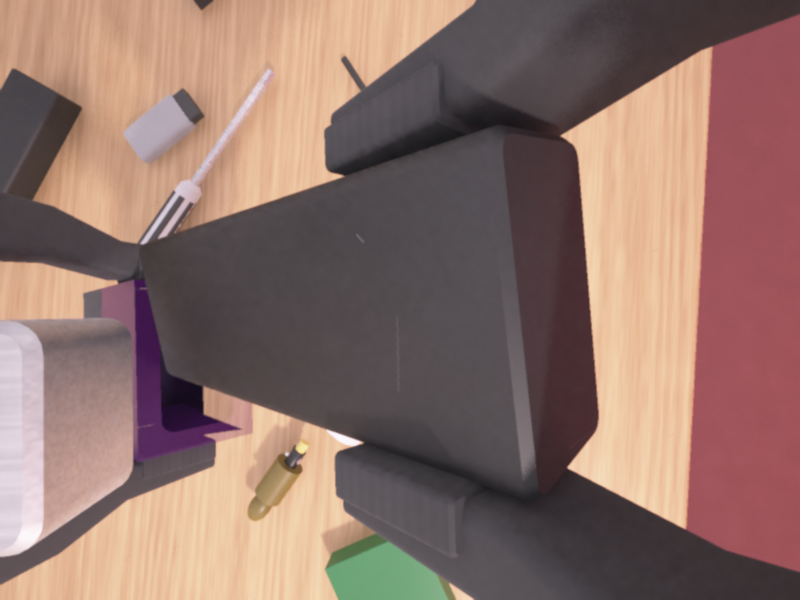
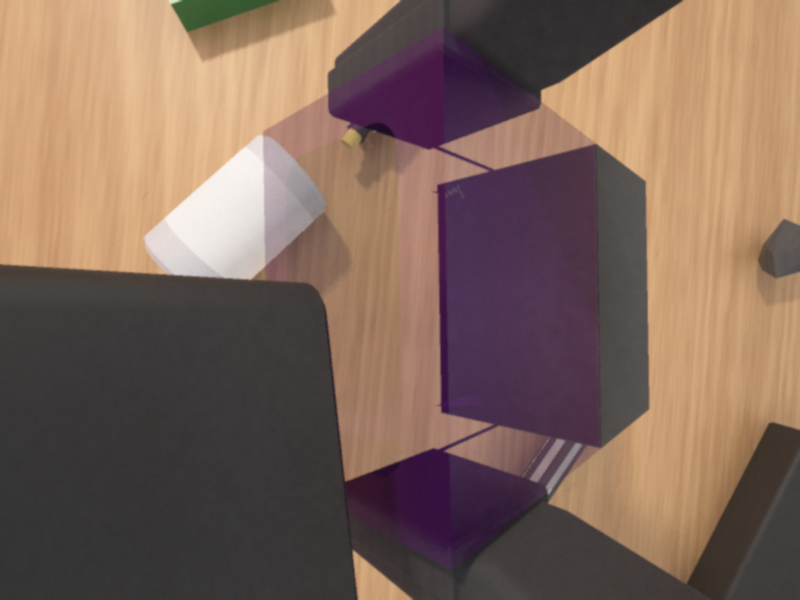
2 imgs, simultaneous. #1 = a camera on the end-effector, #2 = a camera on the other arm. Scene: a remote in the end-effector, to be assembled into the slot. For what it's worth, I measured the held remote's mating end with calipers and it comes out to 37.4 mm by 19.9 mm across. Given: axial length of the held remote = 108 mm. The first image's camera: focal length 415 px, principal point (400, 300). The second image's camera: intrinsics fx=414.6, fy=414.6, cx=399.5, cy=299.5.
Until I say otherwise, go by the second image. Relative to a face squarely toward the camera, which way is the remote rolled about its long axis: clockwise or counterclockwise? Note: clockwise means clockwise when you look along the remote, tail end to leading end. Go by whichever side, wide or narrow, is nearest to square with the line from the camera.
Clockwise

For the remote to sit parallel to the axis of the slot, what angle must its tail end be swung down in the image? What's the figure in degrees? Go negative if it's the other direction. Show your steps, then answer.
Leading end at (288, 491)
10 mm back along its center line: (175, 532)
If it were straight, that would be at (175, 536)
The difference has a component of 4.6 px up in the image
At about 13.65 px/mm, that's 4.6 / 13.65 = 0.3 mm
Its tail end leans asin(0.3 / 10) = 2° that way, so its leading end points down in the image
Answer: 2

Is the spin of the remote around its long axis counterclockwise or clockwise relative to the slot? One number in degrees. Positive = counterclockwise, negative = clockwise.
11

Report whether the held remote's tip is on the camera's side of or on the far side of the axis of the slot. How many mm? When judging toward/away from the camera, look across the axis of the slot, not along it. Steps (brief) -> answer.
The second image: leading end at (288, 491), slot at (335, 300)
The first image: leading end at (189, 304), slot at (199, 363)
Let g be the gap along the axis, d the offset away from the second image's camera, and s the offset downward in the second image
s ≈ 19.1 mm
In the second image it looks 4.7 mm out along the axis: 0.79 g + 0.59 d - 0.14 s = 4.7
In the first image it looks -6.5 mm out along the axis: 0.36 g + 0.81 d - 0.47 s = -6.5
Solving: g = 10.6 mm, d = -1.6 mm
Answer: Camera's side, 1.6 mm

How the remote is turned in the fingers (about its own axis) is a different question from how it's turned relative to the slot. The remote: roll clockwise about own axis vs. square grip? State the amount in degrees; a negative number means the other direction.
-11
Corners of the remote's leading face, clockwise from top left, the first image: (140, 247), (208, 240), (232, 354), (170, 374)
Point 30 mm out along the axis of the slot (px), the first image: (242, 370)
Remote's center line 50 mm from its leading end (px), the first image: (281, 305)
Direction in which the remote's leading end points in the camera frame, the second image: [0.69, 0.02, 0.72]
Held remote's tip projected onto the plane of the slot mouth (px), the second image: (371, 459)
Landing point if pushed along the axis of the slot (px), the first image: (176, 306)
